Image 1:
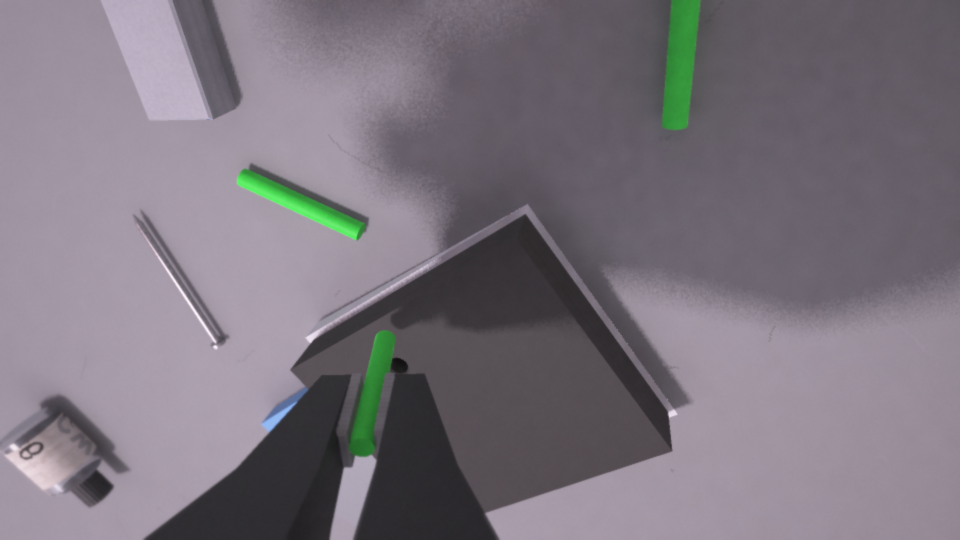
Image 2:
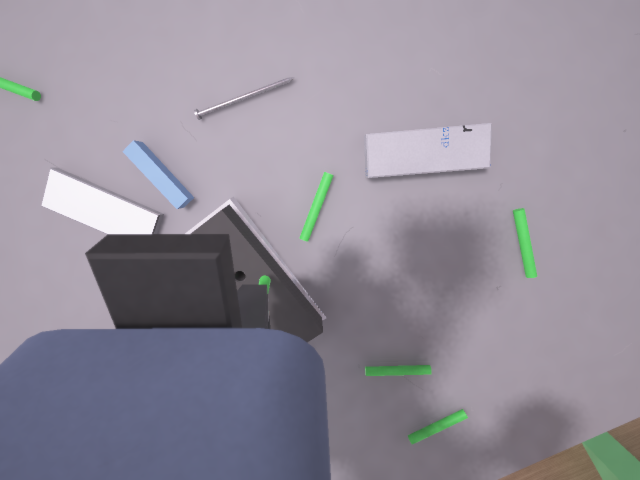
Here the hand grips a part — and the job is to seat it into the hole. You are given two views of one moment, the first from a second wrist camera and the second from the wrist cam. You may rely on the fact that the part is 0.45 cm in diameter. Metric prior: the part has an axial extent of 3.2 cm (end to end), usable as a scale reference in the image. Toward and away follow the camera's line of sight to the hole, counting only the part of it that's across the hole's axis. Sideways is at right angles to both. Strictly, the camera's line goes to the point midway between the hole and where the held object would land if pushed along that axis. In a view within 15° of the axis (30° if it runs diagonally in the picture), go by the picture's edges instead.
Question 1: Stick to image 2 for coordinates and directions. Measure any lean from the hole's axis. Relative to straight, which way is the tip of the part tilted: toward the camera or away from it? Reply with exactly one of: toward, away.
toward
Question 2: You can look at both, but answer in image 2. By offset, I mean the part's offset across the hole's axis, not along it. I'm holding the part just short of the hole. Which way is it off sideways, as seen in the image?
Right.
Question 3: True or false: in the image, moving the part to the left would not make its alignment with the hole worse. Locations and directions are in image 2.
True
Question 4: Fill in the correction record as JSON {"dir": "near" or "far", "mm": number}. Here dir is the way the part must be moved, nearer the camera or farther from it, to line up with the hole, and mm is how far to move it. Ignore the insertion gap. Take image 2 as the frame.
{"dir": "far", "mm": 5.2}
